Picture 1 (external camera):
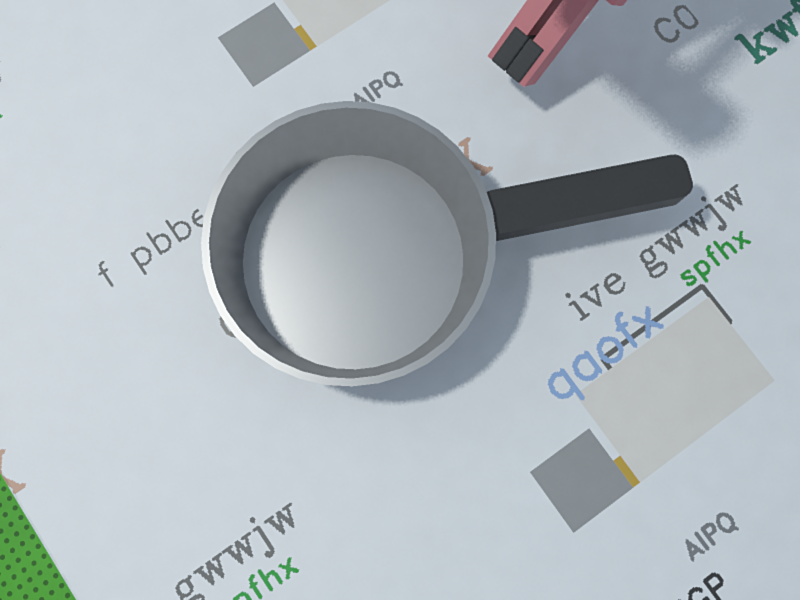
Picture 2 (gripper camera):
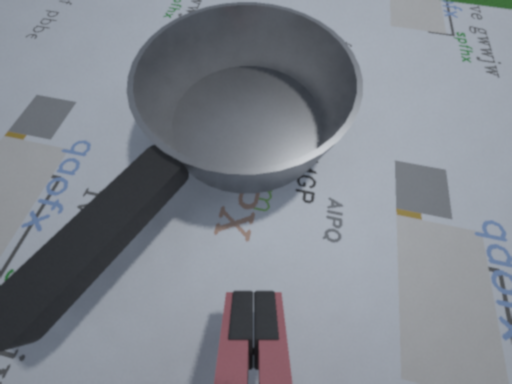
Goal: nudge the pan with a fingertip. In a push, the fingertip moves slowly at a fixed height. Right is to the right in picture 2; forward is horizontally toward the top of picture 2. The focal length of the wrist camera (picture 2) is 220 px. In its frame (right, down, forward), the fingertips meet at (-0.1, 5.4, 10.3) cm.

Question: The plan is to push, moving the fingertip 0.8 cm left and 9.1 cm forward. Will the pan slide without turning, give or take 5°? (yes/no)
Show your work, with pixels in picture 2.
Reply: The push goes from (253, 306) to (241, 143).
In picture 2, it goes mostly up.
The center of mass is at (241, 113). Projected to the push's height, it's at (240, 106).
The push's line passes through the center of mass.
Pushing up, through the center of mass, slides it with almost no turn.
Answer: yes

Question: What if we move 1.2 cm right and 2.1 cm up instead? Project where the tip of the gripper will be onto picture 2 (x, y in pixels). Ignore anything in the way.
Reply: (284, 312)

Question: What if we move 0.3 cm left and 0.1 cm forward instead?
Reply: (246, 304)

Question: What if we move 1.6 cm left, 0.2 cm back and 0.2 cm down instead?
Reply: (219, 311)
